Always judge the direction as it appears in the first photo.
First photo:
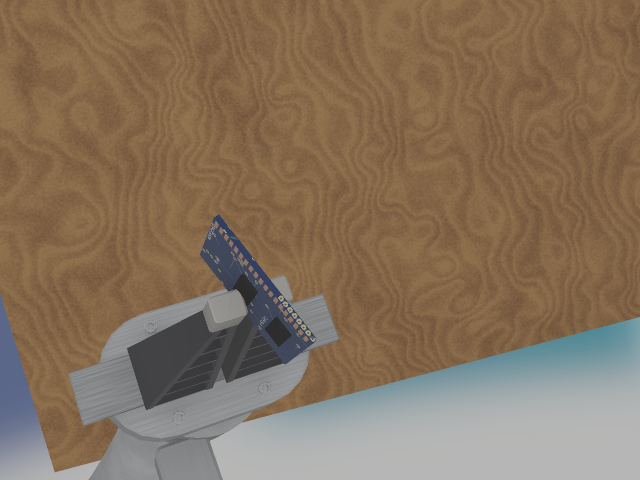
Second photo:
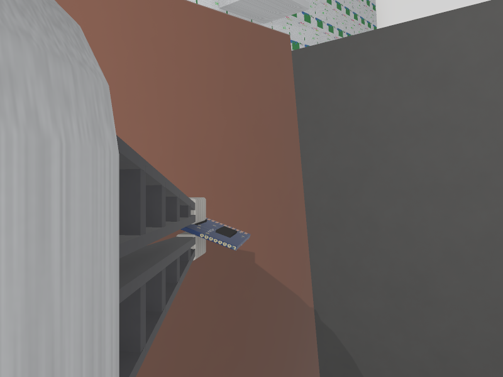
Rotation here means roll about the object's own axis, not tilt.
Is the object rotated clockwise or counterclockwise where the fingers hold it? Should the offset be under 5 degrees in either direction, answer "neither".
counterclockwise
